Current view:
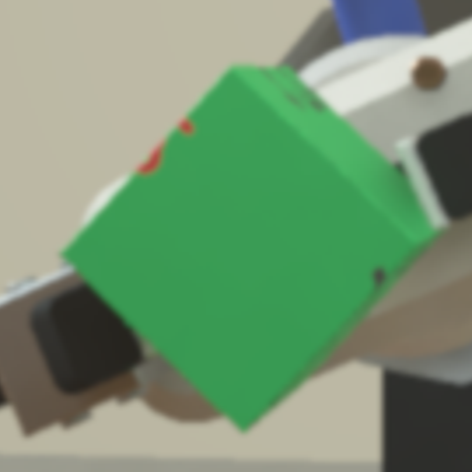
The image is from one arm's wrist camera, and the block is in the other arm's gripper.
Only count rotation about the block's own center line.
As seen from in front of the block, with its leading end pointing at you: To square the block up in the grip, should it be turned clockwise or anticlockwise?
clockwise
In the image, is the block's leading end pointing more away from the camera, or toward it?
toward
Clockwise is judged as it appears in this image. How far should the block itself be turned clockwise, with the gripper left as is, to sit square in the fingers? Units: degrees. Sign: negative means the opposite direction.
23
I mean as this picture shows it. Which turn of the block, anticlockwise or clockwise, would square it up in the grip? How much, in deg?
clockwise, 23°
